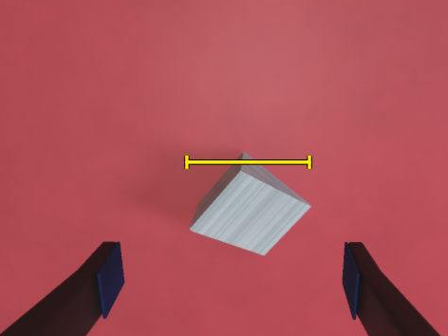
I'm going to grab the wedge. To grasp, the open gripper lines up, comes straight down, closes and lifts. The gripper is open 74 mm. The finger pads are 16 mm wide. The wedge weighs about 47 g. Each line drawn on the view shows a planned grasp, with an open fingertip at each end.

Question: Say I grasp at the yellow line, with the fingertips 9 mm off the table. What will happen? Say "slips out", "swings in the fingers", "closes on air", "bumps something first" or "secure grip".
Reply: slips out
